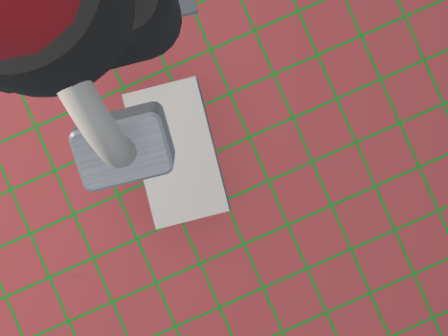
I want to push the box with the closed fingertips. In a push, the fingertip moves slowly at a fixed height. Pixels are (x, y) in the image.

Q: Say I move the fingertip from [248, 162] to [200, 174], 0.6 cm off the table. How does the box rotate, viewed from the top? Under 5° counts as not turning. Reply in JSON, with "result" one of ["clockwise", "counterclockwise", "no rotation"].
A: {"result": "clockwise"}
